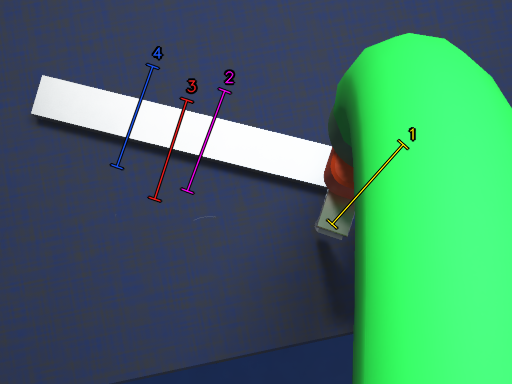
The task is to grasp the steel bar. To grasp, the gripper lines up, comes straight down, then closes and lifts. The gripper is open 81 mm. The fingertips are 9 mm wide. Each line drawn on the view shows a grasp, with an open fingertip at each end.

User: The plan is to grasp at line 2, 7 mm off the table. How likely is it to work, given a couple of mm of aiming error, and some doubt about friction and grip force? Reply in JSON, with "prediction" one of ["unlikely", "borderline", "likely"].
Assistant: {"prediction": "likely"}
